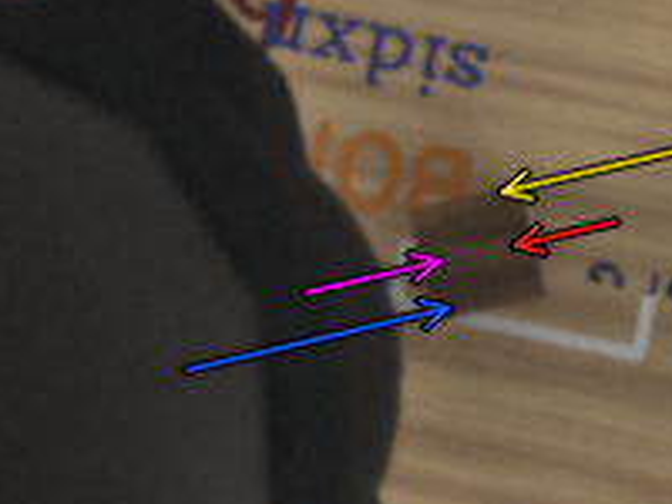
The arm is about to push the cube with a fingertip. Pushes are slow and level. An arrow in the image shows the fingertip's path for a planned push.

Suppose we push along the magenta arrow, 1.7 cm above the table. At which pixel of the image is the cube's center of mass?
(477, 253)

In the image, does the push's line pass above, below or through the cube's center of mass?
Through it

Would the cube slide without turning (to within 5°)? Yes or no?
Yes
